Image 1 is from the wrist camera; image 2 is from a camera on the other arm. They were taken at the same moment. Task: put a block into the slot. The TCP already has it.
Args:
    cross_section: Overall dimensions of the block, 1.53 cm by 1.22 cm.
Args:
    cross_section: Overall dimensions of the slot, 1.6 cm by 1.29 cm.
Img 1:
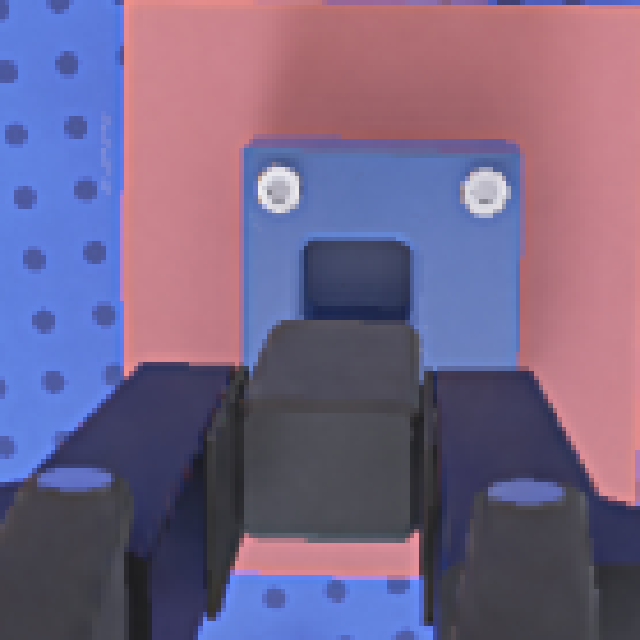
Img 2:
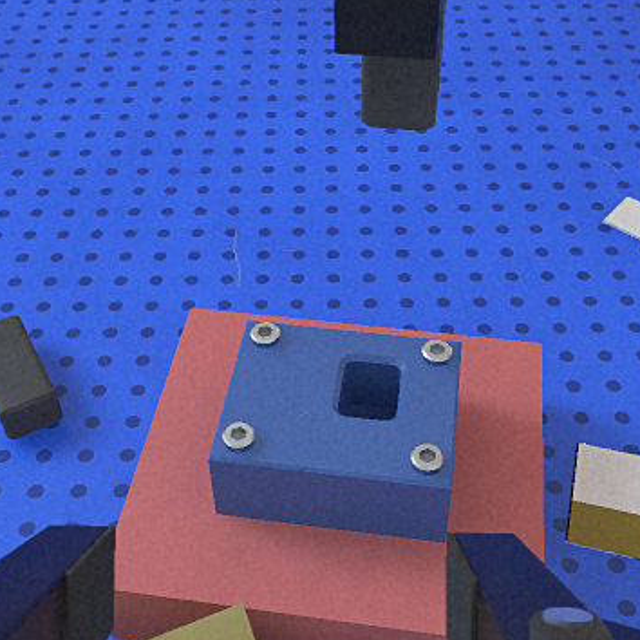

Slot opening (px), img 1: x=356, y=284
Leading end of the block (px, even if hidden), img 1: x=344, y=378
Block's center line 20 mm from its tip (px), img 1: x=334, y=429
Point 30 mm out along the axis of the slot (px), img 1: x=348, y=325
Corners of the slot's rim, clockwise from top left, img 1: x=301, y=239, x=412, y=241, x=410, y=329, x=300, y=327
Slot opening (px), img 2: x=370, y=386
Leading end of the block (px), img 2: x=400, y=106
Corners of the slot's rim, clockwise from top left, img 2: x=345, y=356, x=402, y=362, x=396, y=418, x=336, y=411
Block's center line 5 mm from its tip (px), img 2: x=401, y=80
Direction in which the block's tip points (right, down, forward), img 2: [0.02, 0.73, 0.69]
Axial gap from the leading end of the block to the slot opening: 75 mm
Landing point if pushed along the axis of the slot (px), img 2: x=386, y=392
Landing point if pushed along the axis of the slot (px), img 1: x=365, y=259
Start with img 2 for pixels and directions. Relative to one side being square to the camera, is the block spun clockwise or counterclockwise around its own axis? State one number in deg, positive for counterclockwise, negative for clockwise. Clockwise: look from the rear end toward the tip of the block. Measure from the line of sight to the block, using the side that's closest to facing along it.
-4
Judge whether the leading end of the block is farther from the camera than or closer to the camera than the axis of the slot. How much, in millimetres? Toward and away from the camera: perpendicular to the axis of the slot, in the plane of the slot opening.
2 mm closer
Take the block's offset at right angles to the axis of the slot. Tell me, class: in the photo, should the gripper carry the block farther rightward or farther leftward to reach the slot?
It should carry it farther leftward.
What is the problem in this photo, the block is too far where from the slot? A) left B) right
B
